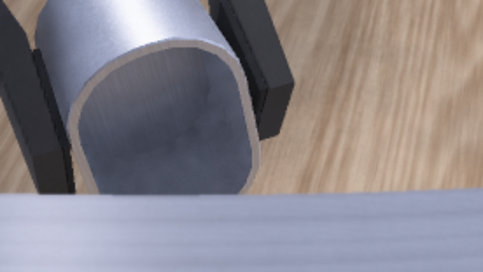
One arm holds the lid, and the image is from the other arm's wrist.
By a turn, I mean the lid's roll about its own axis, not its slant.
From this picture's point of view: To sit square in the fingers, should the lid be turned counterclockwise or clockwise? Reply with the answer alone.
Clockwise
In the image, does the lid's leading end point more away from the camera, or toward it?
Toward
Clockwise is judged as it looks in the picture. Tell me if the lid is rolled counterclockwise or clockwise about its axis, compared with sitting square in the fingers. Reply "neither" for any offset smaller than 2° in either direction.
Counterclockwise
